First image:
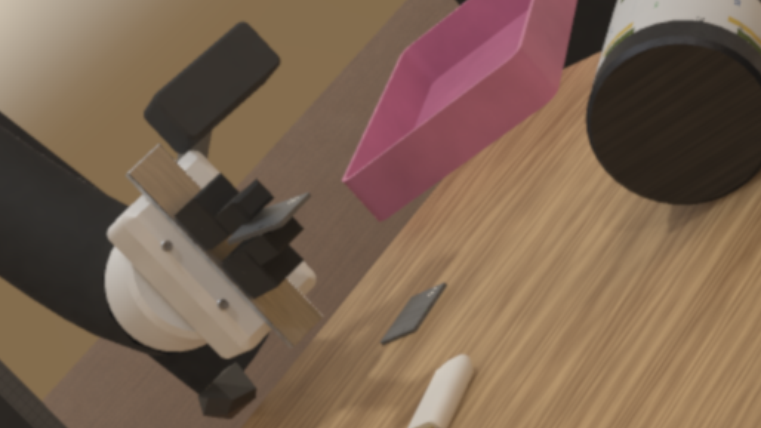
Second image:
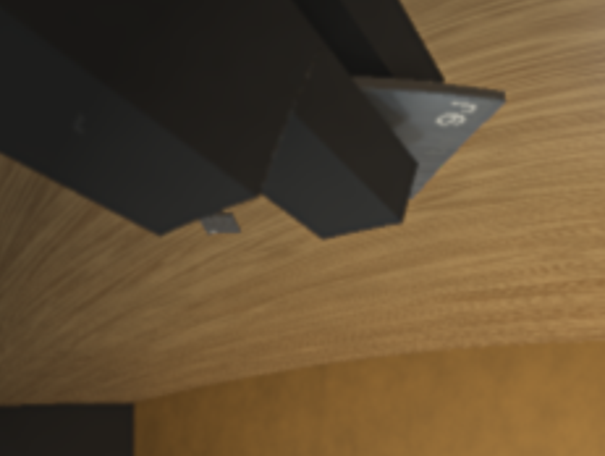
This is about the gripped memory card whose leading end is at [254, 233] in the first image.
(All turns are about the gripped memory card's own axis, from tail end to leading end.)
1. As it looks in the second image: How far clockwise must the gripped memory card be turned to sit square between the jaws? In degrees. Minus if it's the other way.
+19
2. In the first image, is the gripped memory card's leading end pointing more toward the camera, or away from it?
toward
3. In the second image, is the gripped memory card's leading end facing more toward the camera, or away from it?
away
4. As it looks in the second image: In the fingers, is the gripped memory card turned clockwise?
no
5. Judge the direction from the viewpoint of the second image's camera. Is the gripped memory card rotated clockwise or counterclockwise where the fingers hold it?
counterclockwise
